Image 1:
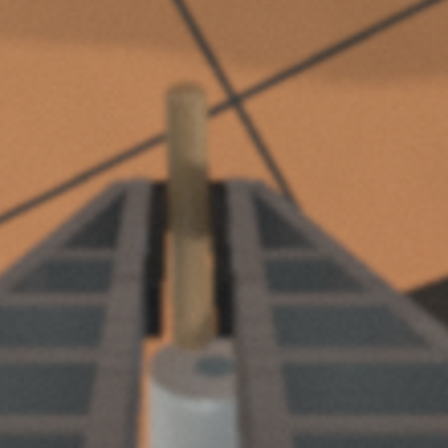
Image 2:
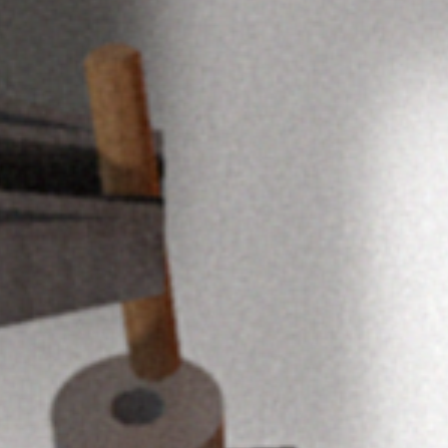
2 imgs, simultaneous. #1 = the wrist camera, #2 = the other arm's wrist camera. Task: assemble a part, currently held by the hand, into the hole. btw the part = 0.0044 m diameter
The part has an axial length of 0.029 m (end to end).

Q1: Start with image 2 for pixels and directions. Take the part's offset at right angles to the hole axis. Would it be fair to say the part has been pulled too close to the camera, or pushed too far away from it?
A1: pushed
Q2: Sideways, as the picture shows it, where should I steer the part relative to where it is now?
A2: Further left
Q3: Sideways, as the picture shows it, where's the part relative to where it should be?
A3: Too far right
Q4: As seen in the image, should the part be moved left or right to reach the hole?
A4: Left
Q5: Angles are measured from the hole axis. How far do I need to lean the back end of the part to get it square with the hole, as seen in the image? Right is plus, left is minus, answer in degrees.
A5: 4°
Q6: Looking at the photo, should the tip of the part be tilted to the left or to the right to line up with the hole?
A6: To the left.
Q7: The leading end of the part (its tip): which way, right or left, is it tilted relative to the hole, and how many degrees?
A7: Right, 4°
